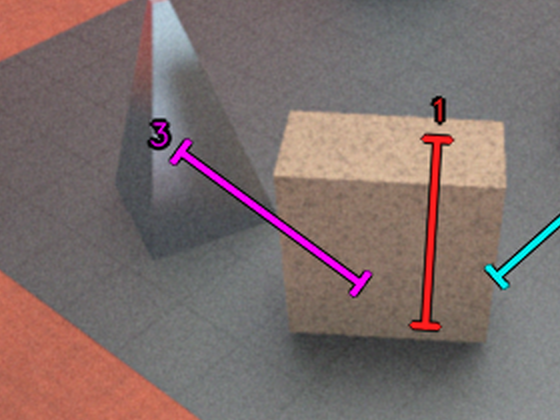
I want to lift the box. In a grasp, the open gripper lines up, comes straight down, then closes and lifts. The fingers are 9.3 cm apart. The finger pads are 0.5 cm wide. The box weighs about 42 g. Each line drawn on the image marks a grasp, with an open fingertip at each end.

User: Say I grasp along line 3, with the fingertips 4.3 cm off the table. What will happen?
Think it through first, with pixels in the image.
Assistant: Open fingertips: (180, 151) and (360, 283)
Way in: clear.
The fingers overlap it by 2.8 cm from their tips.
They meet a corner or a slope.
That's too steep for friction to hold.
Answer: It slips out as the fingers close.
